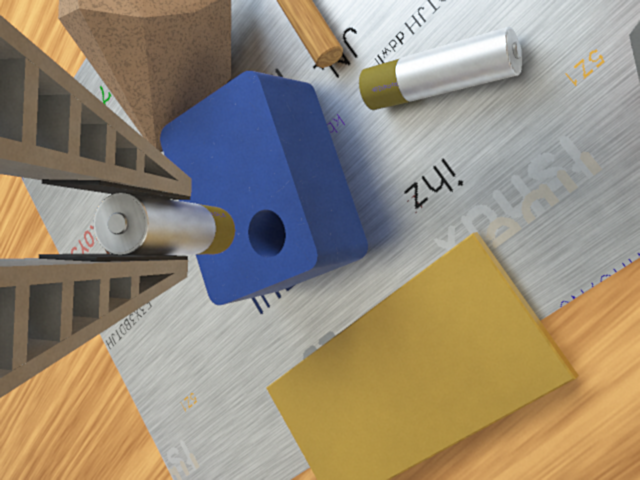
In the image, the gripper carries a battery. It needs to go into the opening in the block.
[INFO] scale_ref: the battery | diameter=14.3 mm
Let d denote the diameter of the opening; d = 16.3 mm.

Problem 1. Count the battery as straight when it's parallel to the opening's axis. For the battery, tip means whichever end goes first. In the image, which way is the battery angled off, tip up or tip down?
Tip down

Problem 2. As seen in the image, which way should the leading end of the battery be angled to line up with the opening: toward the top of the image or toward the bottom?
top

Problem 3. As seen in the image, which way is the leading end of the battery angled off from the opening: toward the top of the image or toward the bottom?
bottom

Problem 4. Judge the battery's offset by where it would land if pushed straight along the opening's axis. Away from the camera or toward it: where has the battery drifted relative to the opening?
Toward it

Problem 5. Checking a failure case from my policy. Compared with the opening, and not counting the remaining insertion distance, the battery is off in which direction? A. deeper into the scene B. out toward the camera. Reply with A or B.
B

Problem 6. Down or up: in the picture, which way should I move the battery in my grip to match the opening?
down

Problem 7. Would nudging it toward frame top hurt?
Yes

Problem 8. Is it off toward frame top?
Yes

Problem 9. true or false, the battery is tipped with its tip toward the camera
false
